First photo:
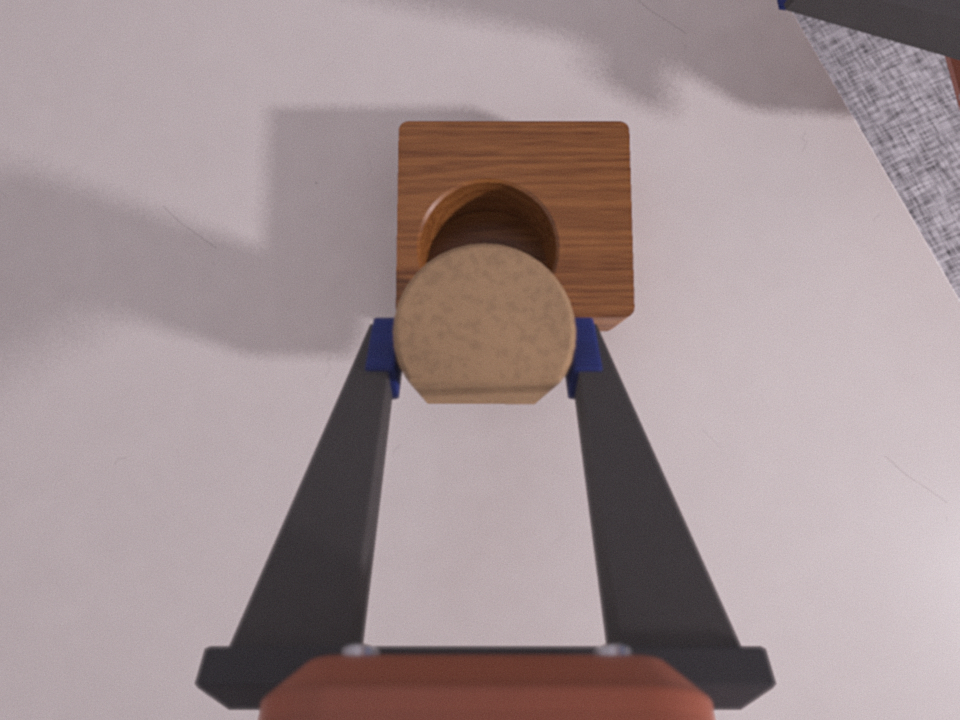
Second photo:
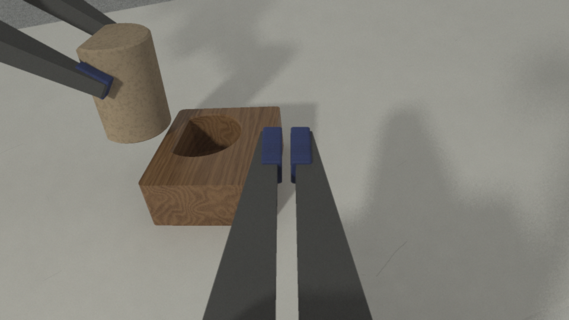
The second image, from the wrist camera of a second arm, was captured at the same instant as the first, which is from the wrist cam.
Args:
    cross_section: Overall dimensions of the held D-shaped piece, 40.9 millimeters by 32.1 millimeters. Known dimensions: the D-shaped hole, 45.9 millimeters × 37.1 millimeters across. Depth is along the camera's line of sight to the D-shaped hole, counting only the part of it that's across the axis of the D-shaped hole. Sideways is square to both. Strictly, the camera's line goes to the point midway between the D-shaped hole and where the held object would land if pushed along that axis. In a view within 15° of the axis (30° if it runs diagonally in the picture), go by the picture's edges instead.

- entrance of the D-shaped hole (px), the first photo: x=488, y=246
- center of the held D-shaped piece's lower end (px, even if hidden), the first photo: x=481, y=367
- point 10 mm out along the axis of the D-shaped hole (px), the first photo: x=488, y=237
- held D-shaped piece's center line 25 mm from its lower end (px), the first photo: x=482, y=354
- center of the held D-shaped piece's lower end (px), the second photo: x=137, y=125
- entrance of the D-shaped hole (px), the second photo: x=203, y=133
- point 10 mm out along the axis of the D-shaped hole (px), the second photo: x=200, y=119
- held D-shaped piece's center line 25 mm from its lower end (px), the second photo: x=127, y=89
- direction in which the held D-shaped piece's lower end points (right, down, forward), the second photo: [0.04, 0.80, 0.60]
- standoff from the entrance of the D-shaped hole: 5.5 mm
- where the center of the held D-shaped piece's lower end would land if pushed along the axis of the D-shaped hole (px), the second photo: x=140, y=133
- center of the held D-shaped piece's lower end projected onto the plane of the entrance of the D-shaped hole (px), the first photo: x=481, y=369
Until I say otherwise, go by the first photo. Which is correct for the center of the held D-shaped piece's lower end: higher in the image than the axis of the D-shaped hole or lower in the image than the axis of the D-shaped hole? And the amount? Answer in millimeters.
lower, 41.1 mm
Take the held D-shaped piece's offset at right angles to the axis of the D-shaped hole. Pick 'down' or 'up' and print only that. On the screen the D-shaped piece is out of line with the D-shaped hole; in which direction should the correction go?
up
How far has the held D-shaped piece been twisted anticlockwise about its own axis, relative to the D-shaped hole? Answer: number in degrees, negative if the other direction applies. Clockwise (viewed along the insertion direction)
0
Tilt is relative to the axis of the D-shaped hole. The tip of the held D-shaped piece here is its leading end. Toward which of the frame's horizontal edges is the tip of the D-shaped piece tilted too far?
Toward the bottom edge
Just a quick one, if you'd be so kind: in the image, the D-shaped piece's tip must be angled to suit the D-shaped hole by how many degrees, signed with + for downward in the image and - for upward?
-3°
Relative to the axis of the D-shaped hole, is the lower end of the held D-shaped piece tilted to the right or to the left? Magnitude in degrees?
left, 1 degree
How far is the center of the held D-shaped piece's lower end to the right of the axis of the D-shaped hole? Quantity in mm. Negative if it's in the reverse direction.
-2.3
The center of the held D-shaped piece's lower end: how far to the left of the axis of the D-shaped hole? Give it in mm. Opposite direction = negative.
+2.3
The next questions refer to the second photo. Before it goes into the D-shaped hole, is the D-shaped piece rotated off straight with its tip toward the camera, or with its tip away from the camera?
It's rotated with its tip away from the camera.
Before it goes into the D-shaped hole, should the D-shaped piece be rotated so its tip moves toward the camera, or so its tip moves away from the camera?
It should be rotated so its tip moves toward the camera.
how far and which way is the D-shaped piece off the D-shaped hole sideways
36.0 mm left
